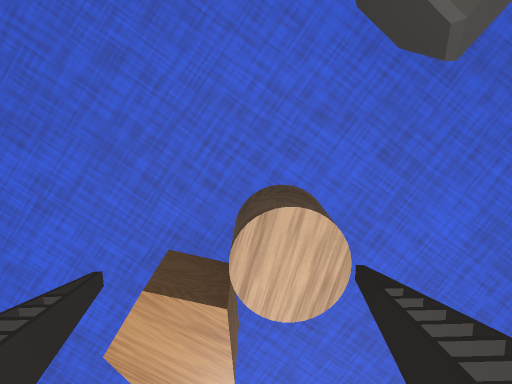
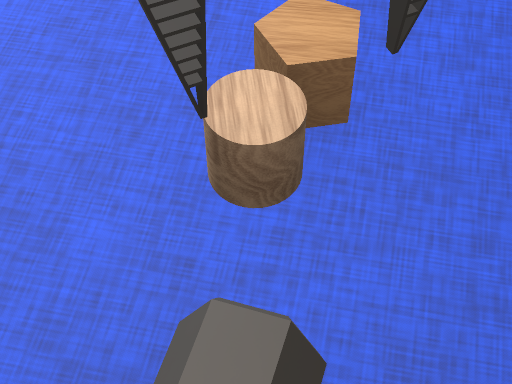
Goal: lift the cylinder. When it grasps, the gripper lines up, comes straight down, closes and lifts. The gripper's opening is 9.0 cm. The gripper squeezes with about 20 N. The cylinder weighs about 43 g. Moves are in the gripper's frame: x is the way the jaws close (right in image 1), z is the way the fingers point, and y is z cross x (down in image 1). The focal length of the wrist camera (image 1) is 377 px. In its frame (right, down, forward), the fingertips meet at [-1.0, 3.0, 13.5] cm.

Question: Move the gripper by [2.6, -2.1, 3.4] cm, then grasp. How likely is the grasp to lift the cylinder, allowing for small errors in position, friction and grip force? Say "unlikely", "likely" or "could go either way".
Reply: unlikely

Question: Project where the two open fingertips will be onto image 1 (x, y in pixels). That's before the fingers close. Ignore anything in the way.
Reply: [189, 198] and [396, 193]

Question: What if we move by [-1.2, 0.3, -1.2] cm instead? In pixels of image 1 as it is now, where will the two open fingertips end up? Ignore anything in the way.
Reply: [51, 302] and [326, 295]
